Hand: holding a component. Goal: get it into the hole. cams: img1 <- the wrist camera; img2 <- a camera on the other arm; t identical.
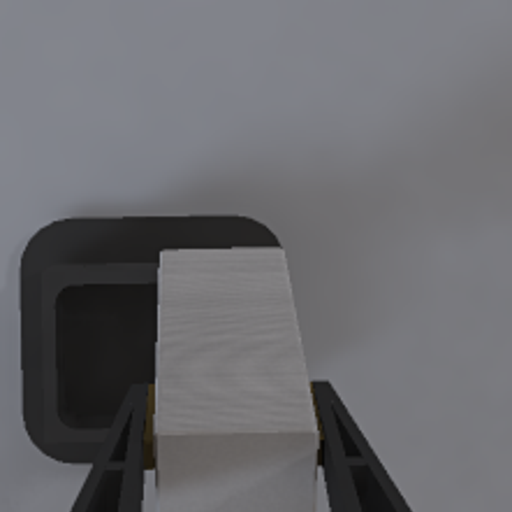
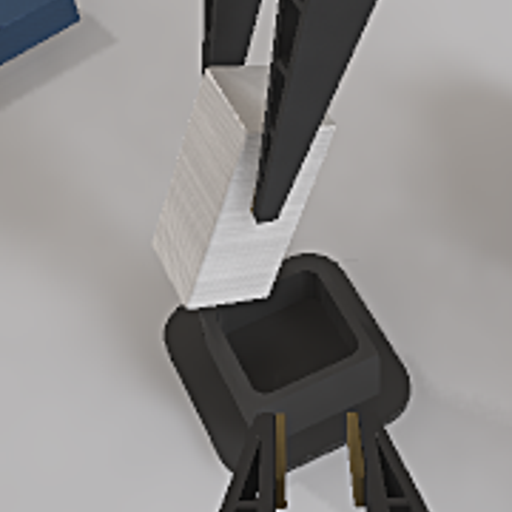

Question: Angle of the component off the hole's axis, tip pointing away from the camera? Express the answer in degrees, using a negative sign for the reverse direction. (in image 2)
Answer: -8
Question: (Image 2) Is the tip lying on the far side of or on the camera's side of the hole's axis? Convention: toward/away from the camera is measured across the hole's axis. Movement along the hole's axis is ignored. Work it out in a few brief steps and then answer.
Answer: Tip at (209, 270), hole at (286, 329)
Gap along the axis ≈ 10.3 mm
Pushed straight in, it lands at (214, 293)
Its miss has a component of 49.4 px away from the camera
Scale that way ≈ 3.2 px/mm
Offset = 49.4 / 3.2 = 15.4 mm
Final answer: Far side
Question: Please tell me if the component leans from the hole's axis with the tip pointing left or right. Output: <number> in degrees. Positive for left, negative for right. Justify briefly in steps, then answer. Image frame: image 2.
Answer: Tip at (209, 270)
30 mm back along its center line: (240, 184)
If it were straight, that would be at (193, 197)
The difference has a component of 48.3 px right
At about 4.18 px/mm, that's 48.3 / 4.18 = 11.6 mm
Its rear end leans asin(11.6 / 30) = 23° that way, so its tip points left
Final answer: 23
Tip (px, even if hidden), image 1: (222, 302)
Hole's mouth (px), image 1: (128, 356)
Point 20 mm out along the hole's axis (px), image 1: (120, 373)
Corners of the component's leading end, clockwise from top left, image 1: (161, 250), (282, 248), (280, 350), (165, 353)
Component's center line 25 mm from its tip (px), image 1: (227, 374)
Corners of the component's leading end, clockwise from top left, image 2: (152, 244), (230, 234), (266, 296), (186, 309)
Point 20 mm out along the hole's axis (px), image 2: (279, 285)
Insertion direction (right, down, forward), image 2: [0.07, 0.62, 0.78]
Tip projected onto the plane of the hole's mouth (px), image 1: (221, 296)
